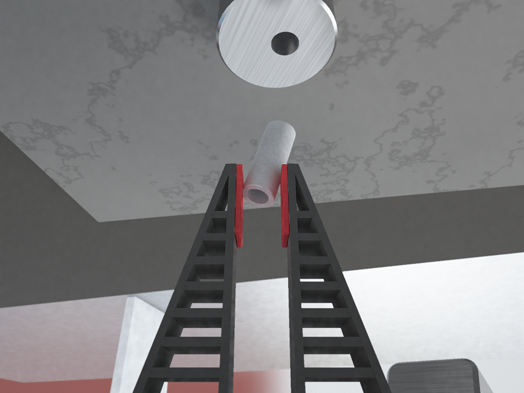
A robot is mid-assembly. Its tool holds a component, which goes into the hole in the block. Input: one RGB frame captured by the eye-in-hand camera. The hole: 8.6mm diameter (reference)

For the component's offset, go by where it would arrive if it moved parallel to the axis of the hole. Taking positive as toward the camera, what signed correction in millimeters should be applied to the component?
+3 mm
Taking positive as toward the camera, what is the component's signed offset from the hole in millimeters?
-3 mm
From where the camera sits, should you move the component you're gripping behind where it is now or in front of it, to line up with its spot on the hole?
In front
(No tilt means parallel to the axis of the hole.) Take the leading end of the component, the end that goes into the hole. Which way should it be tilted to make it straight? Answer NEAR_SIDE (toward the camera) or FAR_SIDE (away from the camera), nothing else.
NEAR_SIDE
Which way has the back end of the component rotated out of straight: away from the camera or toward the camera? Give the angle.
Toward the camera, 6.8°
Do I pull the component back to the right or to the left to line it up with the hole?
right
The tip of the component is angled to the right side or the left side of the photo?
It is angled to the right side.
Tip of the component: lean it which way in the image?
Left
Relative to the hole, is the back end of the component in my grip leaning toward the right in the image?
No
